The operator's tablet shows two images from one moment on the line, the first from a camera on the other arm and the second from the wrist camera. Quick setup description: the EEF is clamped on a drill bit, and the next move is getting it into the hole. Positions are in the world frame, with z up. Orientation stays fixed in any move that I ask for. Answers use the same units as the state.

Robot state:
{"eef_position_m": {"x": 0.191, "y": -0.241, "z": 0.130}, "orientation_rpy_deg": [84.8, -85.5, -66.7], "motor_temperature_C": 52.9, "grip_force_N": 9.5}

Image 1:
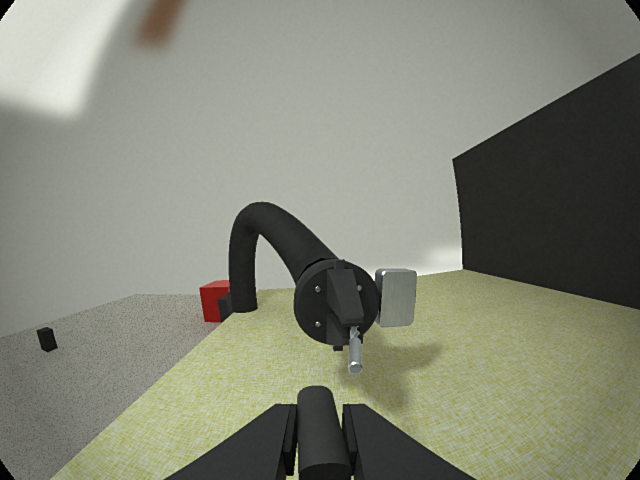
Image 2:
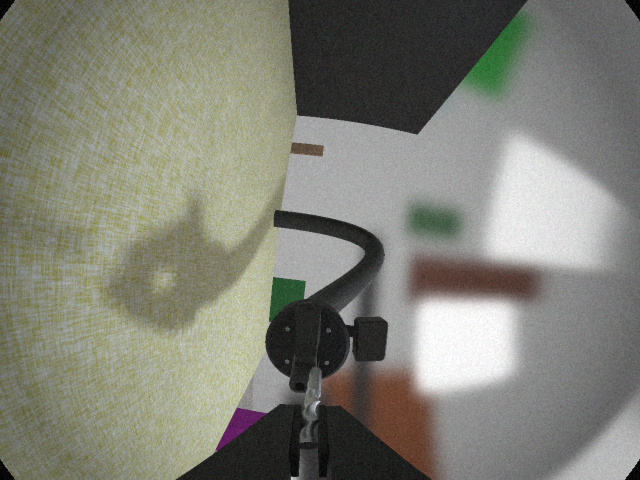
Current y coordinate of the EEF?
-0.241
